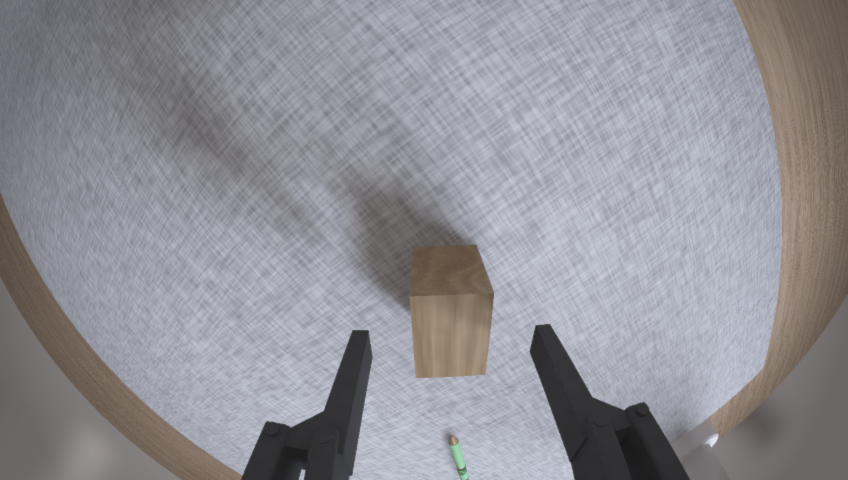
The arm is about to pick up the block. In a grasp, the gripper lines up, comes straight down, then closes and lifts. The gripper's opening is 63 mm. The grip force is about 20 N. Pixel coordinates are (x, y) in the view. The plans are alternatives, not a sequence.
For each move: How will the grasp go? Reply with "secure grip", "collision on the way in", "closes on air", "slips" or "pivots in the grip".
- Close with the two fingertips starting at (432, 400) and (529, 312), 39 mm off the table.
slips
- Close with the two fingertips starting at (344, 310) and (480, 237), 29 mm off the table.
slips
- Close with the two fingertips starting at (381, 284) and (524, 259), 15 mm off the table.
secure grip
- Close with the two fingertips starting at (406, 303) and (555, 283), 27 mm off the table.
secure grip
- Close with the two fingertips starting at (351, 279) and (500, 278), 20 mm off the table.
secure grip
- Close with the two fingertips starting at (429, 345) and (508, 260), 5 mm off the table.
slips
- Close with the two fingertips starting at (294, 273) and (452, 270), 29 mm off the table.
collision on the way in
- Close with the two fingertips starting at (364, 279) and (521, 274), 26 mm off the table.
secure grip
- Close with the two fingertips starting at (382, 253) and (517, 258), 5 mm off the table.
secure grip
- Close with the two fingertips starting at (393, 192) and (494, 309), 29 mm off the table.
collision on the way in
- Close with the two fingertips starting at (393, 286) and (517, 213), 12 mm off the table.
slips
